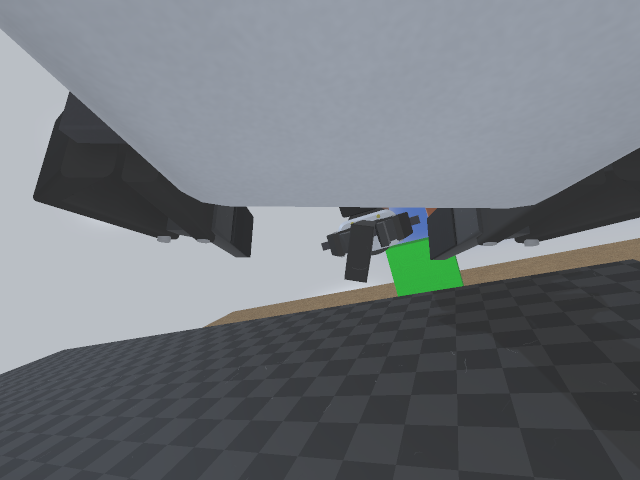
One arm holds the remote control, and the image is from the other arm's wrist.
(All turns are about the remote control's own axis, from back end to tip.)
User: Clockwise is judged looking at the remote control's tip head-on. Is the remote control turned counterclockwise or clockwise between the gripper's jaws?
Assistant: Clockwise
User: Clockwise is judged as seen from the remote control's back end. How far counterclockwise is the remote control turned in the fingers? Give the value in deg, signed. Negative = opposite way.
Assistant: +24
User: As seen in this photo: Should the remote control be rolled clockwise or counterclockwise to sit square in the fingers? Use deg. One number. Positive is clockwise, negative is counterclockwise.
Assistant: -24
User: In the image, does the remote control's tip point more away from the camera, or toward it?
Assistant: Toward
